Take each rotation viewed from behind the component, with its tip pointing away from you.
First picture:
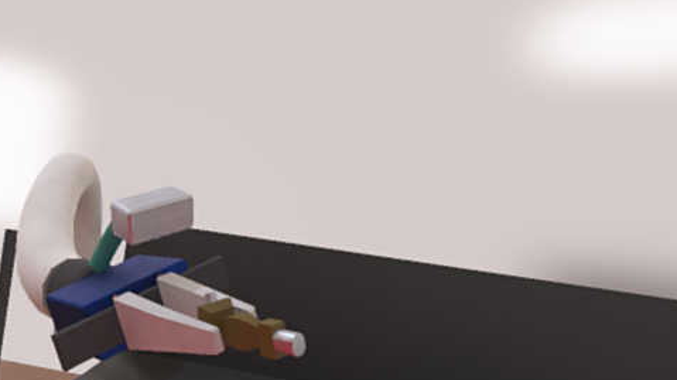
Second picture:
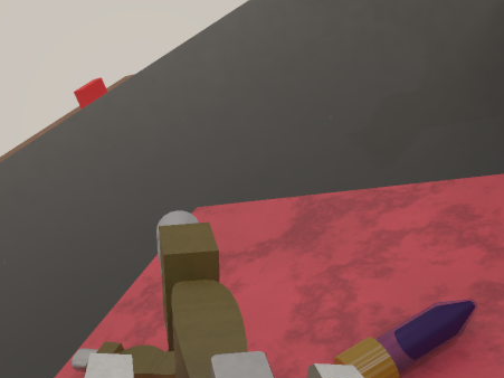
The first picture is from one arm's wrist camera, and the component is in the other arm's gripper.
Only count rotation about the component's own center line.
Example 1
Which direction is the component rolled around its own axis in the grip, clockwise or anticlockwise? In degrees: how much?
9° anticlockwise
